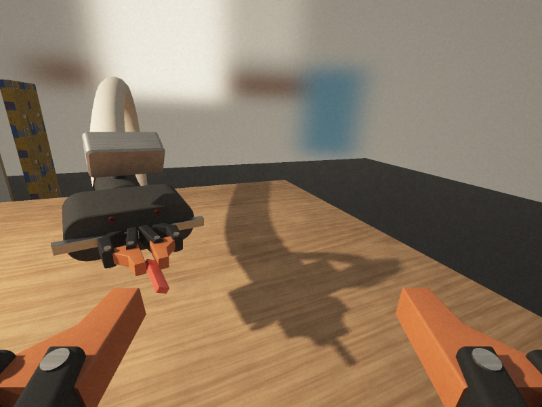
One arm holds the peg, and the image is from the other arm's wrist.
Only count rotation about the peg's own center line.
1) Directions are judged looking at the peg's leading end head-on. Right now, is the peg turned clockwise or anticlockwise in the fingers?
Clockwise
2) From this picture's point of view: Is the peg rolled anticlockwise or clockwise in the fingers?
Clockwise
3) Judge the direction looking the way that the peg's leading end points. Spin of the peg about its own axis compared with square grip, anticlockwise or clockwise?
Anticlockwise
